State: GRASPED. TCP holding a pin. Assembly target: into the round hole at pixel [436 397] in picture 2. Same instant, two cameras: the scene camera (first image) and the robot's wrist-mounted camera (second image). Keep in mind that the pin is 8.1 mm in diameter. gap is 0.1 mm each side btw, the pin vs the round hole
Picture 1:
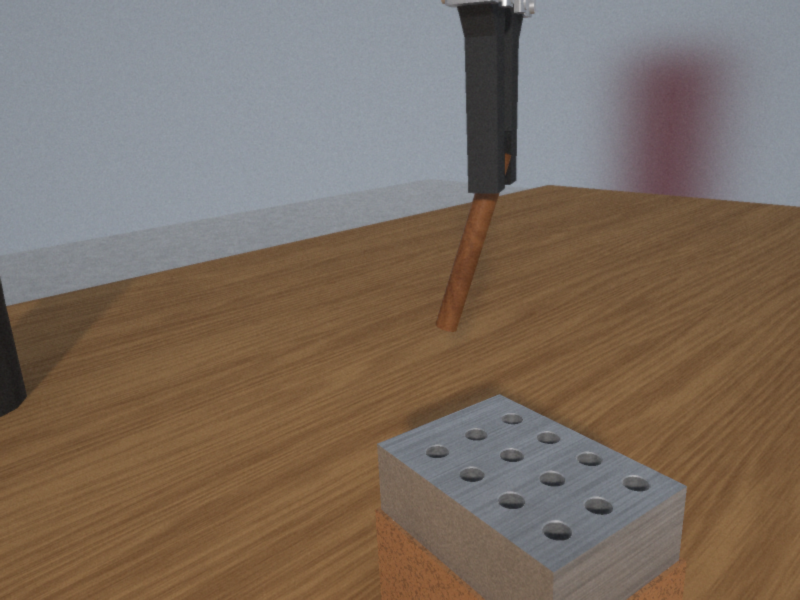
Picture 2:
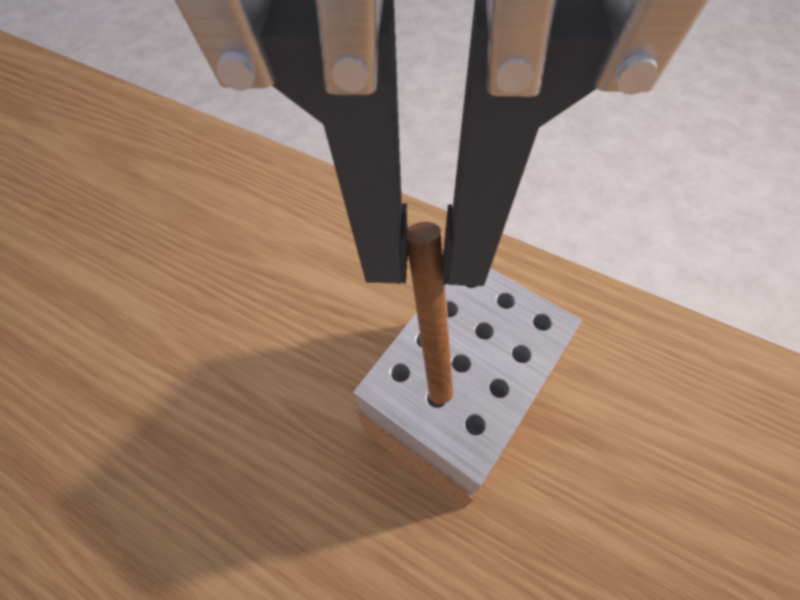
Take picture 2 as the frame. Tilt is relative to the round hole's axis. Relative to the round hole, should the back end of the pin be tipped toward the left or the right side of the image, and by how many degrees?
Toward the right side, 9 degrees
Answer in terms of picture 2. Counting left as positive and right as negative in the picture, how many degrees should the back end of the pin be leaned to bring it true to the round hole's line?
-9°
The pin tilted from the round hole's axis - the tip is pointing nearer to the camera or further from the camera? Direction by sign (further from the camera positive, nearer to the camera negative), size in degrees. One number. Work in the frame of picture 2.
-15
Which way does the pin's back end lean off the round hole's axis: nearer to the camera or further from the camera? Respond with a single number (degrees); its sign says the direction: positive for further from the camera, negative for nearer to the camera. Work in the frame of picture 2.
15
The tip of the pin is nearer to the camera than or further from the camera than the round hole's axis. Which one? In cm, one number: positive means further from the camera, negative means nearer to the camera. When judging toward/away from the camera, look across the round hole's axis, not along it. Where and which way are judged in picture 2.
-1.09
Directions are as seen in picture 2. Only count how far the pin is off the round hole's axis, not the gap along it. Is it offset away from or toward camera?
Toward
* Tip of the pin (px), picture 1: x=445, y=327
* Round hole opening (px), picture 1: x=476, y=434
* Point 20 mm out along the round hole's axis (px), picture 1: x=475, y=386
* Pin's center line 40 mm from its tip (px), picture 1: x=478, y=222
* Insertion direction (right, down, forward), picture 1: [0.05, 0.95, 0.31]
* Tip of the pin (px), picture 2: x=441, y=393
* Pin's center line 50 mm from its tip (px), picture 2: x=428, y=280
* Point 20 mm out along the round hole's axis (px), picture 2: x=438, y=382
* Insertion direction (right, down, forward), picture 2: [0.03, 0.48, 0.88]
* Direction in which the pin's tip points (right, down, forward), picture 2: [0.13, 0.70, 0.70]
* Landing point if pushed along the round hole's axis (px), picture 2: x=435, y=424
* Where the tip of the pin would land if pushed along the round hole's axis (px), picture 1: x=448, y=429
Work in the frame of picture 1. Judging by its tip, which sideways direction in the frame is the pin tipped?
Left
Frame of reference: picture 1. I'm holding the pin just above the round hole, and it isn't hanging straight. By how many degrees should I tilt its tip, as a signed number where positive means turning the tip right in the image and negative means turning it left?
17°
